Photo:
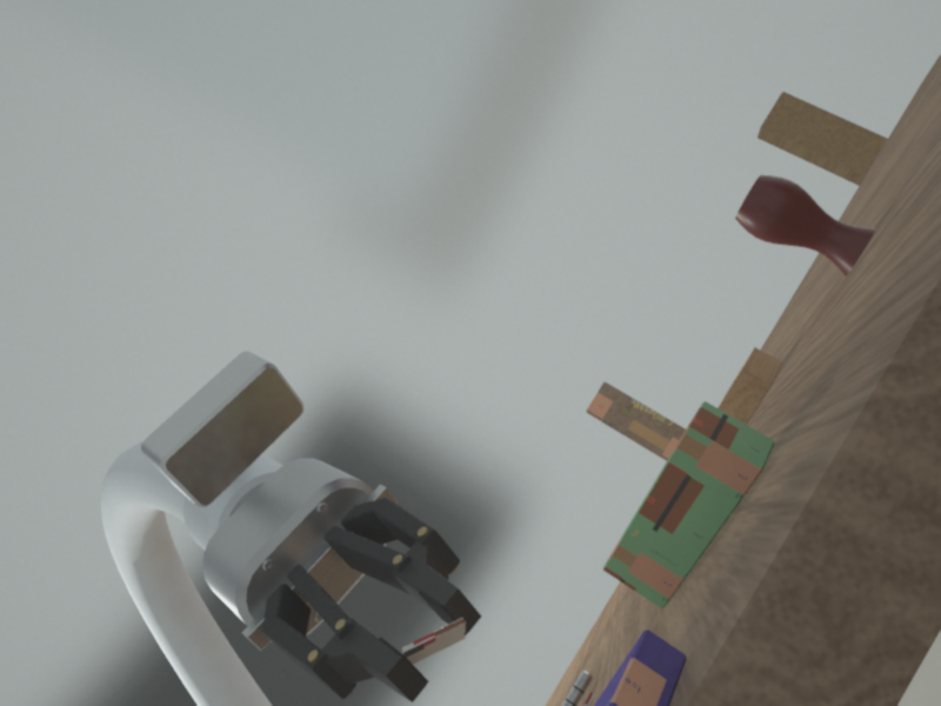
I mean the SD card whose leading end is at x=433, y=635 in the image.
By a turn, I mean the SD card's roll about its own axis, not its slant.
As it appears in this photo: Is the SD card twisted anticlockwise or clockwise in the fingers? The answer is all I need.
clockwise
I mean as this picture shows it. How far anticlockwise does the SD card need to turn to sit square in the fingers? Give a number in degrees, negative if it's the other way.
25
